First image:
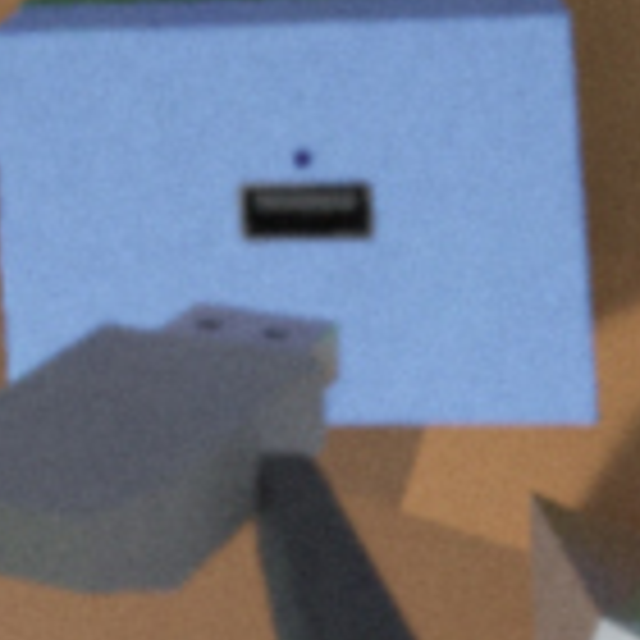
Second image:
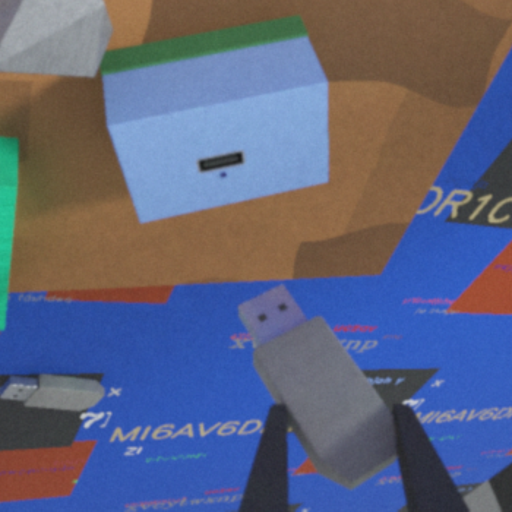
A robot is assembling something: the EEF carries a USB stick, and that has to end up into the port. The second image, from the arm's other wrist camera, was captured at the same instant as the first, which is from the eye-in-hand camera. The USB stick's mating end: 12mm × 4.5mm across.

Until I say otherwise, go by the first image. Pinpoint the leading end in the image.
(268, 339)
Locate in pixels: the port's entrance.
(305, 211)
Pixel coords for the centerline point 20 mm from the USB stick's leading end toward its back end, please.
(169, 415)
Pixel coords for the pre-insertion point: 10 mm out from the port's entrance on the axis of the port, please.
(301, 234)
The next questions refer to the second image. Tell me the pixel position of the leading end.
(260, 299)
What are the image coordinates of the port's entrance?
(221, 161)
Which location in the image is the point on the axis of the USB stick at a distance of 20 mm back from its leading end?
(305, 368)
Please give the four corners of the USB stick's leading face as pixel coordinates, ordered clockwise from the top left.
(237, 305), (282, 283), (282, 294), (238, 316)
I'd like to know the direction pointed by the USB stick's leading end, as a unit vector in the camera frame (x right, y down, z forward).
[-0.51, -0.61, 0.61]
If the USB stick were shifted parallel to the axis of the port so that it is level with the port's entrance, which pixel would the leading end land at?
(225, 161)
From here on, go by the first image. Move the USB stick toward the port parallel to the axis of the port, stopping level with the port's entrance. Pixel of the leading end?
(293, 209)
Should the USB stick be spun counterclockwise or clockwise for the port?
Counterclockwise
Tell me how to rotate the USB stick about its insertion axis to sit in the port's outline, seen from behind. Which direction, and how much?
Counterclockwise, 4 degrees
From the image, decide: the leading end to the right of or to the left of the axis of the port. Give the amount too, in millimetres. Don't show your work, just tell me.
Left, 1 mm
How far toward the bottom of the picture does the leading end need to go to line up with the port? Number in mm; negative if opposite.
0
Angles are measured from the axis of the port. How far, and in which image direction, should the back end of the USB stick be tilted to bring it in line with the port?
17° to the right
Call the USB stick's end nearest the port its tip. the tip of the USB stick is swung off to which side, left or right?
right
